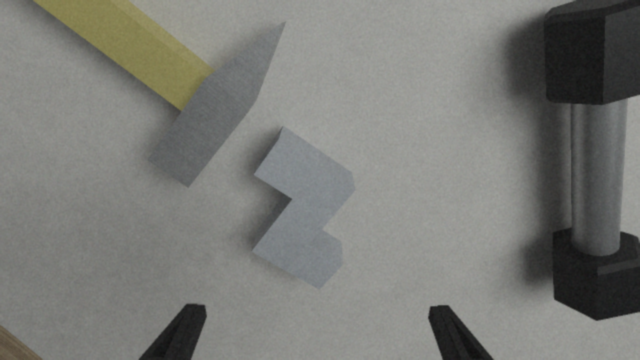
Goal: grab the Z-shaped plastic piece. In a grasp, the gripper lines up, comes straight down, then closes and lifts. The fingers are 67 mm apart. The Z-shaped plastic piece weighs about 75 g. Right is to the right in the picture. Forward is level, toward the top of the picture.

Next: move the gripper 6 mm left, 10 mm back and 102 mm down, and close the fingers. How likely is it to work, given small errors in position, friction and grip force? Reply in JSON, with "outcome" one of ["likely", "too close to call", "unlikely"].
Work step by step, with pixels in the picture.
Open fingertips: [248, 187] and [366, 188]
Their height above the table: 27 mm
Way in: clear.
Between the pads: nothing. They close 2 mm short of it.
Answer: {"outcome": "unlikely"}

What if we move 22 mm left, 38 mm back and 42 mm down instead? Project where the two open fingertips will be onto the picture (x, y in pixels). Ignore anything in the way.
[196, 303] and [344, 304]

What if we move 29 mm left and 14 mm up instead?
[82, 347] and [333, 349]
